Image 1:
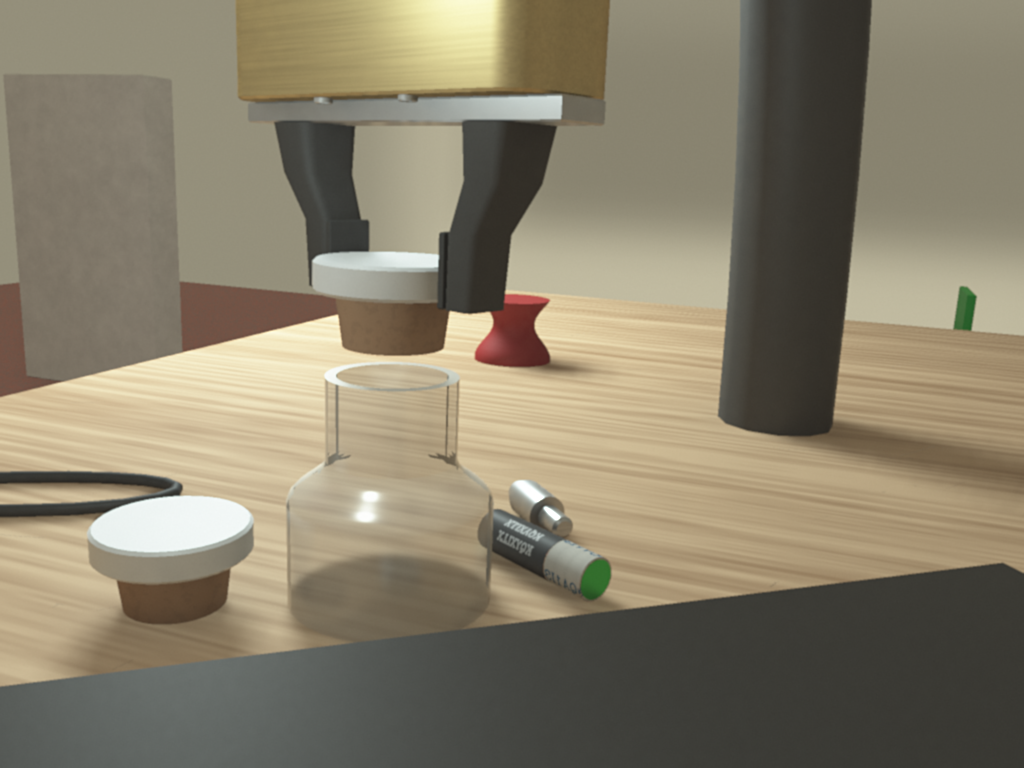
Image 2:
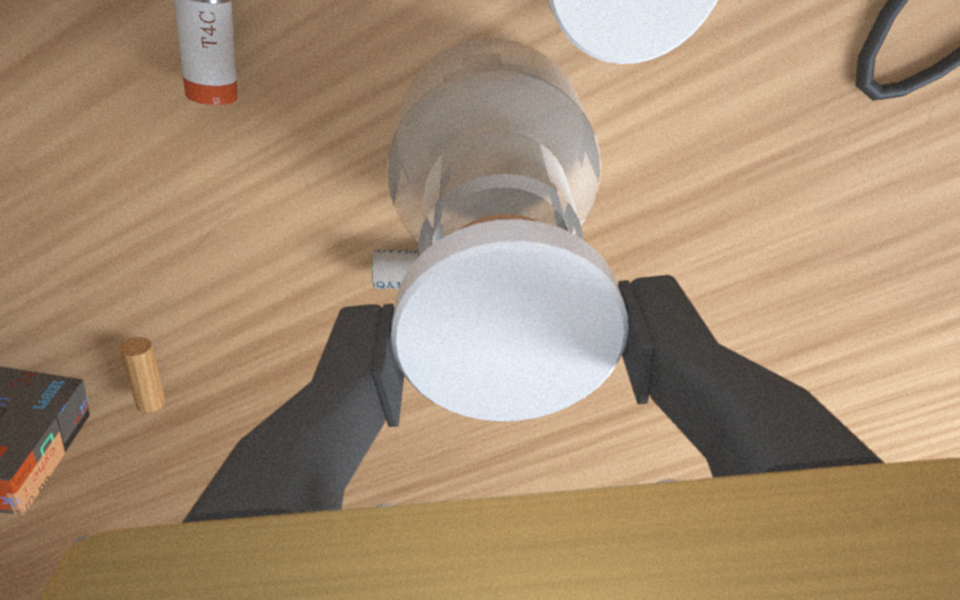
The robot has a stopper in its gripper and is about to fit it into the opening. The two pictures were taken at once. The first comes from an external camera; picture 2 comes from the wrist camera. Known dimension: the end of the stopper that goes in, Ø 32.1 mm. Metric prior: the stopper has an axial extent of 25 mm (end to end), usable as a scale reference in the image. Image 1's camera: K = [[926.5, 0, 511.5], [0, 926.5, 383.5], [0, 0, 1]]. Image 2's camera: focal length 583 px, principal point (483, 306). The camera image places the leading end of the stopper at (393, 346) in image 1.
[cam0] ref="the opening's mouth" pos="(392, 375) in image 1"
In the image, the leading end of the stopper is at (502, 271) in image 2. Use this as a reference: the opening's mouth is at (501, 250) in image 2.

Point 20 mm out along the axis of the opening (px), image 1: (393, 306)
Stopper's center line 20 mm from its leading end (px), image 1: (394, 276)
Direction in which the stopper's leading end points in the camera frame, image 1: [-0.04, 0.97, 0.22]
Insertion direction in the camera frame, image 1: [-0.04, 0.97, 0.22]
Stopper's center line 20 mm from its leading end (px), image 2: (508, 329)
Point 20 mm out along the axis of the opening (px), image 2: (506, 302)
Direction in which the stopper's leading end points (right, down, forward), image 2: [-0.03, -0.61, 0.79]
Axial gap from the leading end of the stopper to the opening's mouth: 8.7 mm
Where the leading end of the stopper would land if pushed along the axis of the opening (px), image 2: (500, 250)
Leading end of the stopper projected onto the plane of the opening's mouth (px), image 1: (393, 375)
